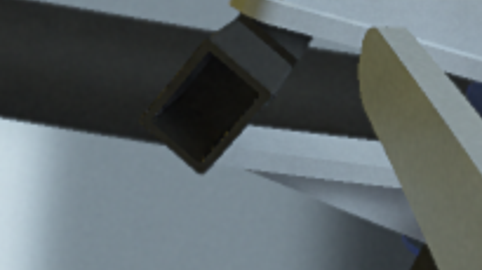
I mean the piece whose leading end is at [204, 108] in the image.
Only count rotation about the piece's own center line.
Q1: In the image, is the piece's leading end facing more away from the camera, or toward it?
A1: Toward
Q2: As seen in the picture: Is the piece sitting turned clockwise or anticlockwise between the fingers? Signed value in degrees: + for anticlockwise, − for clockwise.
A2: -18
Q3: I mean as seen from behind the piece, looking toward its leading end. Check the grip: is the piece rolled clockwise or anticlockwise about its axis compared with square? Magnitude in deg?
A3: 18 degrees anticlockwise
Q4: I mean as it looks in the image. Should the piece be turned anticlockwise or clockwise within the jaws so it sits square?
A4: Anticlockwise
